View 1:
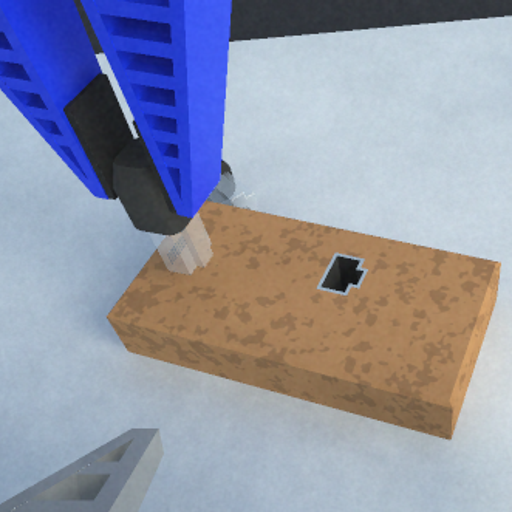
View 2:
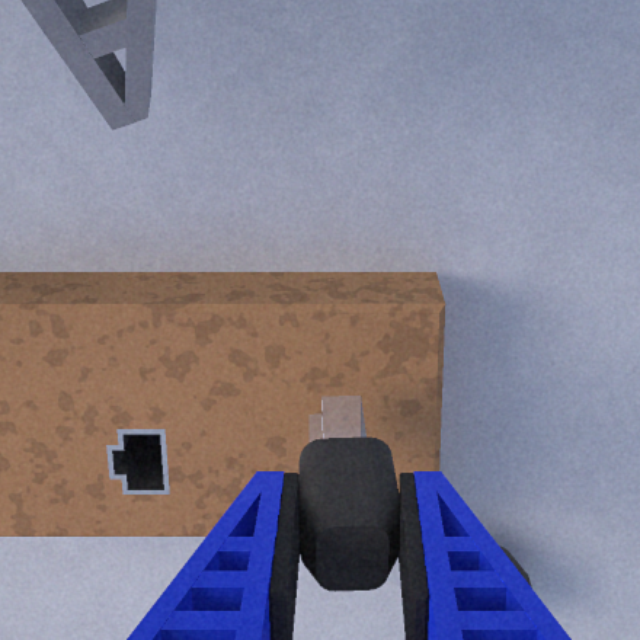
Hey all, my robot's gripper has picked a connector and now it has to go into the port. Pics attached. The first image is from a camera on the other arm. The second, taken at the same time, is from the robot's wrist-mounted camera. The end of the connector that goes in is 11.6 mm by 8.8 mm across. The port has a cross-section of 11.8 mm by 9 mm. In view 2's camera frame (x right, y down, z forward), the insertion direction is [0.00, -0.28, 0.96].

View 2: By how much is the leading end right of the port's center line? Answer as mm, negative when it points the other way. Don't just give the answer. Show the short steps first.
Leading end at (341, 425), port at (143, 462)
Gap along the axis ≈ 7.7 mm
Pushed straight in, it lands at (341, 402)
Its miss has a component of 179.4 px right
Scale that way ≈ 5.53 px/mm
Offset = 179.4 / 5.53 = 32.4 mm
So: 32.4

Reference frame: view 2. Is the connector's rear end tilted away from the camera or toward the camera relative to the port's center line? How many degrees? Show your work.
If it were straight, the connector would be seen about 31° from end-on
It's seen about 31° from end-on
Its rear end leans 31 - 31 = 0°
So: 0°

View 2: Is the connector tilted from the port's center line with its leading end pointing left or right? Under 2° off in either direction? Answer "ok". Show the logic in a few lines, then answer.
Leading end at (341, 425)
30 mm back along its center line: (351, 545)
If it were straight, that would be at (339, 546)
The difference has a component of 11.5 px right
At about 7.37 px/mm, that's 11.5 / 7.37 = 1.6 mm
Its rear end leans asin(1.6 / 30) = 3° that way, so its leading end points left
So: Left

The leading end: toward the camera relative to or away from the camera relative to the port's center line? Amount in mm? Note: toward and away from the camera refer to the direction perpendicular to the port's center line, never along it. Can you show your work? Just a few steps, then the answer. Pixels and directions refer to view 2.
View 2: leading end at (341, 425), port at (143, 462)
View 1: leading end at (190, 257), port at (340, 273)
Let g be the gap along the axis, d the offset away from view 2's camera, and s the offset to the right in view 2
s ≈ 32.5 mm
In view 2 it looks -16.2 mm out along the axis: 0.59 g + 0.8 d - 0.14 s = -16.2
In view 1 it looks -37.9 mm across the axis (right is positive): 0.66 d - 0.75 s = -37.9
Solving: g = 8.0 mm, d = -20.5 mm
So: Toward, 20.5 mm
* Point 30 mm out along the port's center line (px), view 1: (326, 184)
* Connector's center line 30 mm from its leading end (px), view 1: (144, 162)
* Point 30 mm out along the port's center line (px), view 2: (94, 580)
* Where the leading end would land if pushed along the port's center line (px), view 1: (199, 278)

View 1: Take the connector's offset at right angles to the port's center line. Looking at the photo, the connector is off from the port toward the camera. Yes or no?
No

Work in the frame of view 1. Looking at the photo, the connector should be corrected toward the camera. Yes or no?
Yes
